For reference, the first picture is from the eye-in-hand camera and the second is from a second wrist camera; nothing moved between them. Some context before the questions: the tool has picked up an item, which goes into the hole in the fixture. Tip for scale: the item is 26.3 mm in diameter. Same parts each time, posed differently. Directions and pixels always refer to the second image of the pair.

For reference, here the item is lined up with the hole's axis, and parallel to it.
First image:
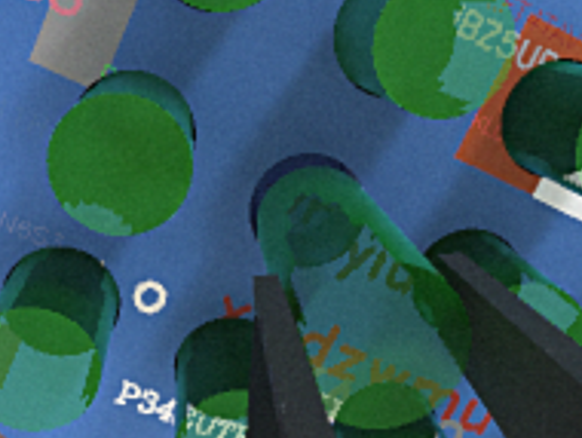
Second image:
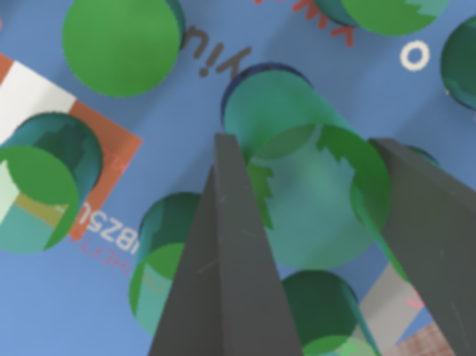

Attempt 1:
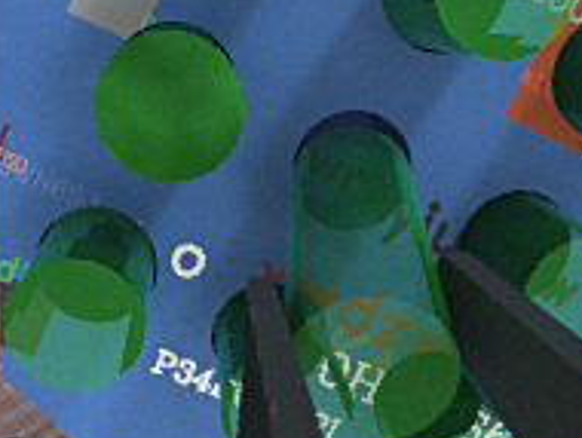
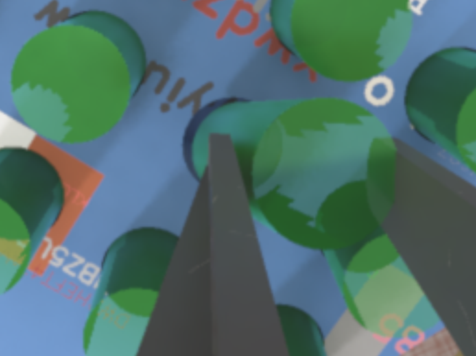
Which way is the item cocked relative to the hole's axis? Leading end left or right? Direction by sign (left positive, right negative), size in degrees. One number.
8.6
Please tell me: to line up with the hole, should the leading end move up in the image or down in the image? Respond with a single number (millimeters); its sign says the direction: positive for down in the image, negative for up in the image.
1
